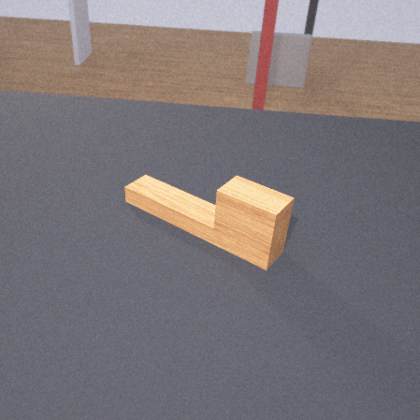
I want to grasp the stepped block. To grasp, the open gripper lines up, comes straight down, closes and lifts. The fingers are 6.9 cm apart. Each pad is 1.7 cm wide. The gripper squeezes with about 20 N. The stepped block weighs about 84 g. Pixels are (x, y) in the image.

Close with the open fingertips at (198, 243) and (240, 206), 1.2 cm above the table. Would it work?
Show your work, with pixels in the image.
Way in: clear.
The fingers overlap it by 4.3 cm from their tips.
Width at the pads: 2.9 cm
Once gripped, the pads press on it head-on.
Weight: about 84 g
Center of mass: (221, 216), 0.3 cm horizontally from the middle of where it's gripped
The pads can hold that.
Answer: Yes.
